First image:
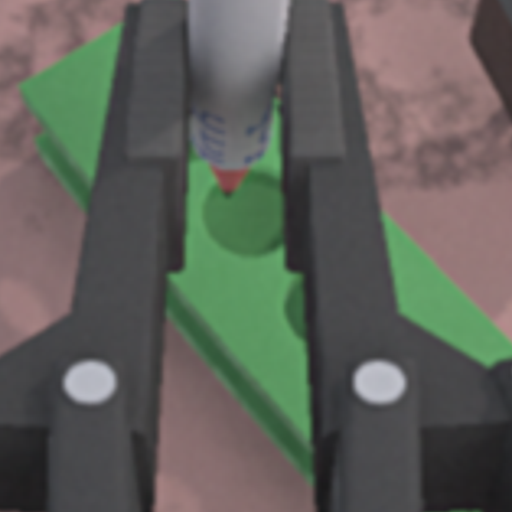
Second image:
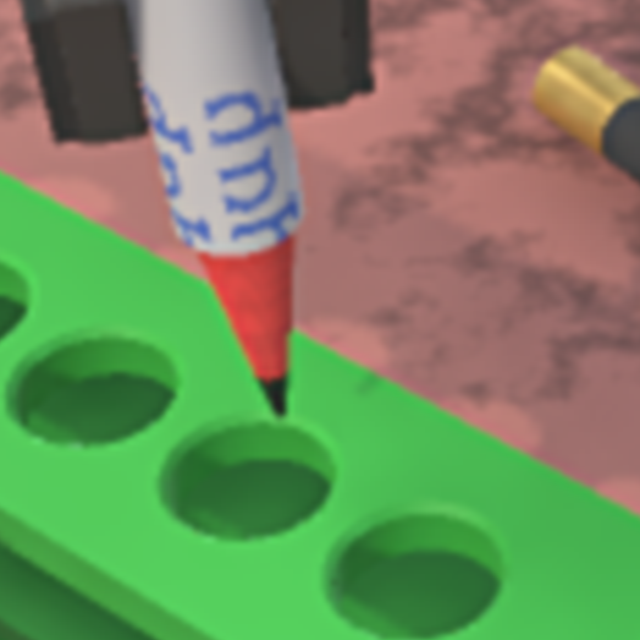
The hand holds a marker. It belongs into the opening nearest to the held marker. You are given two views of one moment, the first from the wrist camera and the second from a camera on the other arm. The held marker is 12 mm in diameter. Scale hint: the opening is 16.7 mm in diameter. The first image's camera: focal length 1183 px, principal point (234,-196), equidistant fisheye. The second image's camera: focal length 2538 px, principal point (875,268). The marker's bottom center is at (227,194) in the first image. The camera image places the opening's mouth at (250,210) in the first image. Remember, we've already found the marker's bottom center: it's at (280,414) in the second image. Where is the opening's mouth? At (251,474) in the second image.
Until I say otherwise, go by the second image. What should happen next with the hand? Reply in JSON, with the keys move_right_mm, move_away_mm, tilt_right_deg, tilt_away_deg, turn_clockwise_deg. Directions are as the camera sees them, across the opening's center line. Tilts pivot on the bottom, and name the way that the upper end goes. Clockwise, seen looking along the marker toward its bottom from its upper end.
{"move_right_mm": -3.9, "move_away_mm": -0.5, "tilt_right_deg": 2, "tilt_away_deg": -4, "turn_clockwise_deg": 0}
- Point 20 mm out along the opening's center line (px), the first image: (251,158)
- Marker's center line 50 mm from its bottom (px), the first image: (235,54)
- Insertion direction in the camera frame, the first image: [0.00, 0.70, 0.72]
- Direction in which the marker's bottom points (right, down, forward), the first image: [-0.03, 0.65, 0.76]
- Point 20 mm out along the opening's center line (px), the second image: (225,331)
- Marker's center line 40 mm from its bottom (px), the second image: (213,86)
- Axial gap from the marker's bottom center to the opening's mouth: 7.2 mm
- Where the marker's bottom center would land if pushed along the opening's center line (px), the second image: (289,463)
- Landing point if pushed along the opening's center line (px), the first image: (227,212)
